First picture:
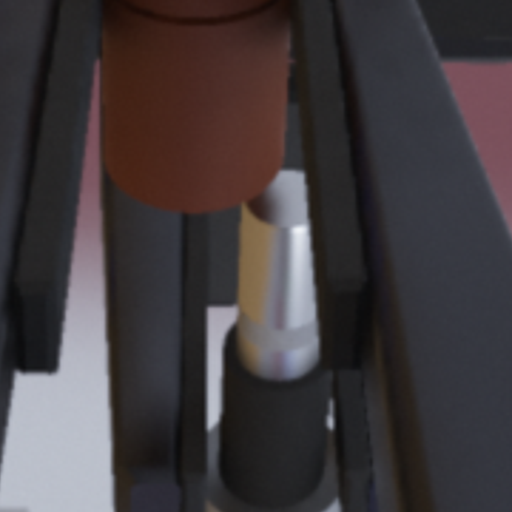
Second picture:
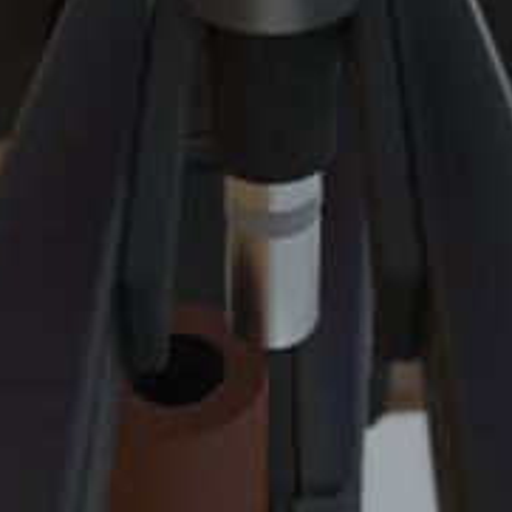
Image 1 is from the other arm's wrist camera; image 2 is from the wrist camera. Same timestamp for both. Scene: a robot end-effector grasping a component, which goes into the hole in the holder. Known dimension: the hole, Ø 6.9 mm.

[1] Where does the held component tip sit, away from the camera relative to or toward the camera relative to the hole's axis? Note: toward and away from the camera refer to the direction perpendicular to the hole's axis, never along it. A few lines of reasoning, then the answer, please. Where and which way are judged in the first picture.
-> Tip at (287, 198), hole at (194, 151)
Gap along the axis ≈ 2.6 mm
Pushed straight in, it lands at (289, 170)
Its miss has a component of 16.9 px toward the camera
Scale that way ≈ 9.06 px/mm
Offset = 16.9 / 9.06 = 1.9 mm
Final answer: Toward
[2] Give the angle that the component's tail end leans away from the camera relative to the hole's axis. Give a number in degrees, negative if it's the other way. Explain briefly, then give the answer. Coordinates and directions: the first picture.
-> Tip at (287, 198)
30 mm back along its center line: (270, 483)
If it were straight, that would be at (272, 479)
The difference has a component of 4.2 px toward the camera
At about 10.17 px/mm, that's 4.2 / 10.17 = 0.4 mm
Its tail end leans asin(0.4 / 30) = 1° that way, so its tip points away from the camera
Final answer: -1
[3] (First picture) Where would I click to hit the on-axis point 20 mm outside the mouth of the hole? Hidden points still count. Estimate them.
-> (190, 349)
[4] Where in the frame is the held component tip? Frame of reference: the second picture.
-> (272, 317)
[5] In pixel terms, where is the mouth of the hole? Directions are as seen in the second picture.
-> (176, 368)
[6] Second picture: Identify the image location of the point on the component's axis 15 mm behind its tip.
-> (272, 144)
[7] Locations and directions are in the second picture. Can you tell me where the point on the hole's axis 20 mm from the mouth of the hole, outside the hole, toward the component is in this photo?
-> (170, 137)
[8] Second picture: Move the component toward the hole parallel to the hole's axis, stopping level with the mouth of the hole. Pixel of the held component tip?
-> (272, 345)
